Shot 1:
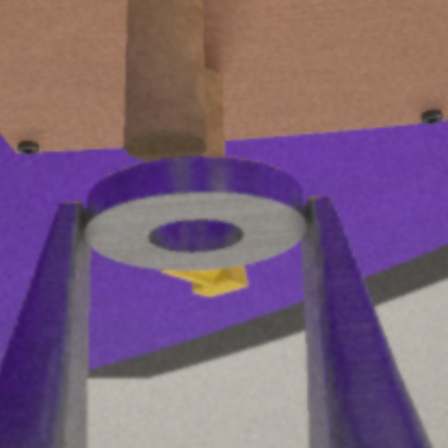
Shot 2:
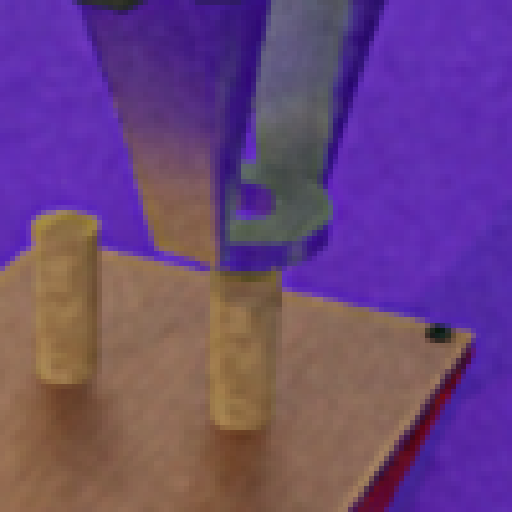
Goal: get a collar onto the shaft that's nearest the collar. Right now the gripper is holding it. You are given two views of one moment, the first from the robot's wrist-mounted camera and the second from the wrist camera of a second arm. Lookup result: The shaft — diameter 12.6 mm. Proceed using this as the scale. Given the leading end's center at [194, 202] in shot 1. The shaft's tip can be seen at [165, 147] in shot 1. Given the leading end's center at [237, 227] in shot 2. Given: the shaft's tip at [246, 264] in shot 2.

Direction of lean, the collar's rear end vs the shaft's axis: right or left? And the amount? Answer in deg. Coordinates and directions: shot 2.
3° right
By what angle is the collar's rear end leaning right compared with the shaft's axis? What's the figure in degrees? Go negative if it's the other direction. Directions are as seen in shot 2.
3
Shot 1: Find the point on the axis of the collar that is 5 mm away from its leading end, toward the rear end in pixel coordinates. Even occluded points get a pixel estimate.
[195, 234]
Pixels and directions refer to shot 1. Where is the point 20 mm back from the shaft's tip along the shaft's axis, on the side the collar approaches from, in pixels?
[165, 277]
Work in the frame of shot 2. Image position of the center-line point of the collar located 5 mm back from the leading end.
[240, 201]
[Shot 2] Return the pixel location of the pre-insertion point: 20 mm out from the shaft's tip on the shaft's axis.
[250, 160]
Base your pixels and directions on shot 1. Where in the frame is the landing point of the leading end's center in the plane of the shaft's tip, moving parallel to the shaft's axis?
[193, 145]
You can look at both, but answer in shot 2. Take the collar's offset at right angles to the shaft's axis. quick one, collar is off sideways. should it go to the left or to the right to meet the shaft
to the right
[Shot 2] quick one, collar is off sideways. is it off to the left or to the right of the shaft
to the left
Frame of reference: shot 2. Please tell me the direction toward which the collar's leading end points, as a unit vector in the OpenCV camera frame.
[-0.04, 0.87, 0.49]
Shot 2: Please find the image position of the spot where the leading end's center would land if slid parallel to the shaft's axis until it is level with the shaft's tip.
[236, 274]
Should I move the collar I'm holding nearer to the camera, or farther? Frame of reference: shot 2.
I should move it farther.
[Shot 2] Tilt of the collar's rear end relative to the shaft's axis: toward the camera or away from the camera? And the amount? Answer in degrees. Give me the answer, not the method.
3° toward
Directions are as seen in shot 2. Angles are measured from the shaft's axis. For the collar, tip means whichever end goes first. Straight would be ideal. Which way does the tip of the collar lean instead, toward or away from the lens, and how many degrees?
Away from the lens, 3°
